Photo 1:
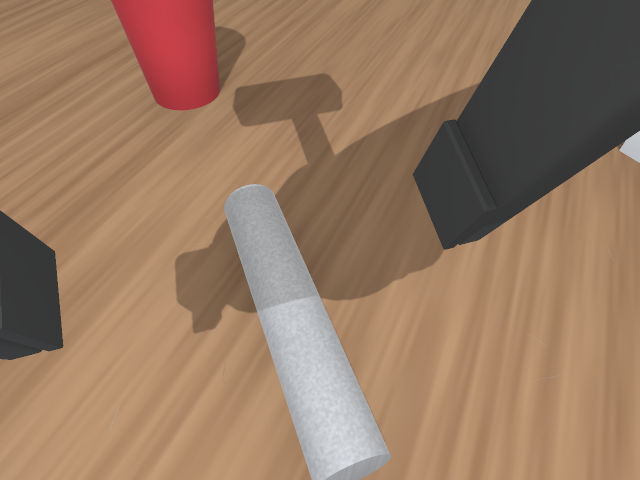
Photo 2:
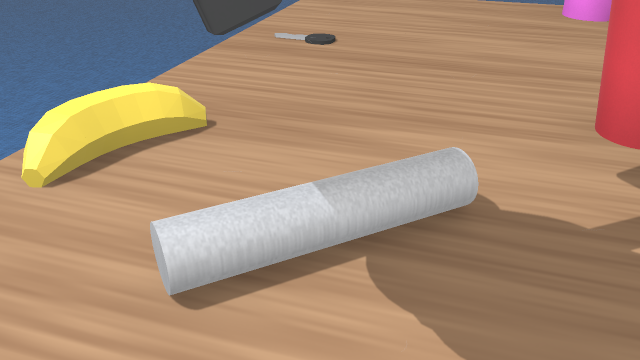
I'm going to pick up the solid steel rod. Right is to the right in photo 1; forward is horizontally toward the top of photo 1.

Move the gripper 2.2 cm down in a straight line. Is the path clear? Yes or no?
Yes
